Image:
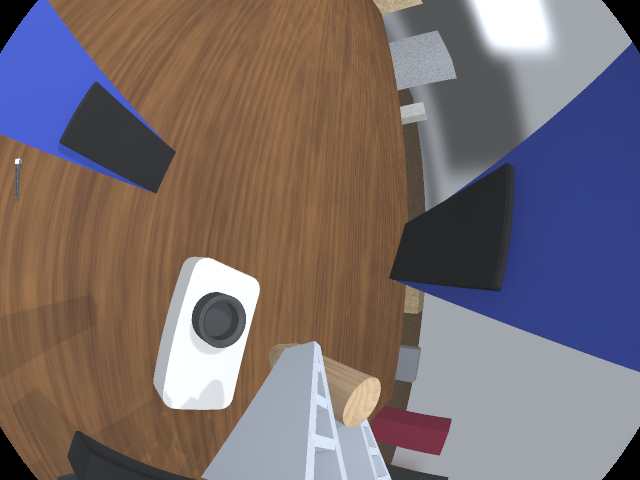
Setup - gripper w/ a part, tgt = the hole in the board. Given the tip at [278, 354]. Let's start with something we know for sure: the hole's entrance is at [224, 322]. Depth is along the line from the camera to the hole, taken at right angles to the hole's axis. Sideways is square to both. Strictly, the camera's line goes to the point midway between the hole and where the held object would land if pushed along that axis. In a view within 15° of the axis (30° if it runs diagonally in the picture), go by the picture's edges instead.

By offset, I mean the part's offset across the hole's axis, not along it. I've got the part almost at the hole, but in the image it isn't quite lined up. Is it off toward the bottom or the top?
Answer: bottom
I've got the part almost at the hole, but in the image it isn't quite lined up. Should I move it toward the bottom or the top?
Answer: top
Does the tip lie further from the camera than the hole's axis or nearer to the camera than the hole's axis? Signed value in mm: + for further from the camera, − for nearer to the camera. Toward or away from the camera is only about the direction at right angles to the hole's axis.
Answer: +6.5
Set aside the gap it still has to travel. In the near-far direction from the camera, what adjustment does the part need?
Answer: Move it nearer the camera.
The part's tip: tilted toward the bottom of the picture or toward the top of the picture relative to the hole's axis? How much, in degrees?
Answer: up, 7.0°
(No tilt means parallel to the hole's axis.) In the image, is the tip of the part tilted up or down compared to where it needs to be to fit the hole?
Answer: up
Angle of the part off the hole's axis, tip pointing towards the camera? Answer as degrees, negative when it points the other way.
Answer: -10.3
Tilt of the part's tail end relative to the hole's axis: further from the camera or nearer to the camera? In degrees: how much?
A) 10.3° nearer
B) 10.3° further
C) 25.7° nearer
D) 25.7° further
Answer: A
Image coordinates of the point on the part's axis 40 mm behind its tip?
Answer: [343, 393]
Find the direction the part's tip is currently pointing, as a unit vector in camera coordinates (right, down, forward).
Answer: [-0.66, 0.03, 0.75]
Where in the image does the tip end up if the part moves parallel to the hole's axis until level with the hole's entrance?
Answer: [230, 331]
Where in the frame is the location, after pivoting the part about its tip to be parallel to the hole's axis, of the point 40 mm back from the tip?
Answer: [358, 382]
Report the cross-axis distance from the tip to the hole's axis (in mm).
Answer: 7.4 mm
